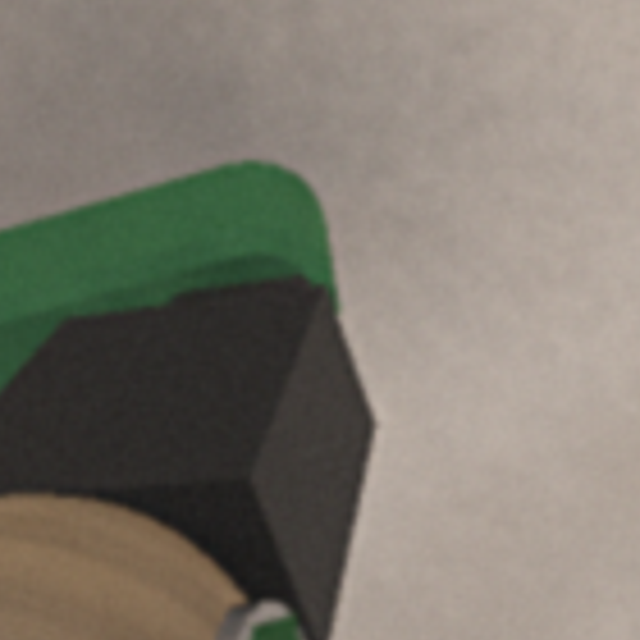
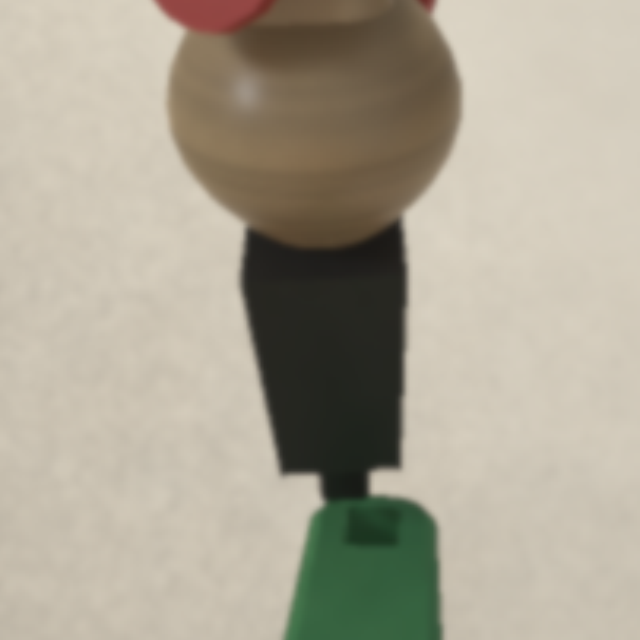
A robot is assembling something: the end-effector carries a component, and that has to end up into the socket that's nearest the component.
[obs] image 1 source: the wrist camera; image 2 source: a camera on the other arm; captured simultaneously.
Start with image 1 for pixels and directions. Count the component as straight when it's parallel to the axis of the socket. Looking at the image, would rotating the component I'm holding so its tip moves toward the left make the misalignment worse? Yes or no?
No

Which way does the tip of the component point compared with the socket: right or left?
Right

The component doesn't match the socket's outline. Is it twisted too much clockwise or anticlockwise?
anticlockwise

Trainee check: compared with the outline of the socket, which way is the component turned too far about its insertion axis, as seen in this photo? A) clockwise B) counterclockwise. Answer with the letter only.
B

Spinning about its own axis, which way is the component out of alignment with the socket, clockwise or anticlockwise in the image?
It's out anticlockwise.

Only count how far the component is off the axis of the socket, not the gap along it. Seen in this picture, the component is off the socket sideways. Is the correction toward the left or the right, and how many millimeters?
Toward the left, 6.2 mm

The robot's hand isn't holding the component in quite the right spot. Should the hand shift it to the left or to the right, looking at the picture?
It should shift it to the left.

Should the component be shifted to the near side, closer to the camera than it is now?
No

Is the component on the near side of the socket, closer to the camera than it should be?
Yes

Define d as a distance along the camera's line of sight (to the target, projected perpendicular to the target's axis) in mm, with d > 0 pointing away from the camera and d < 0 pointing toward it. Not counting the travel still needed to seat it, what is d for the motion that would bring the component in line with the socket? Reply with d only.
6.2
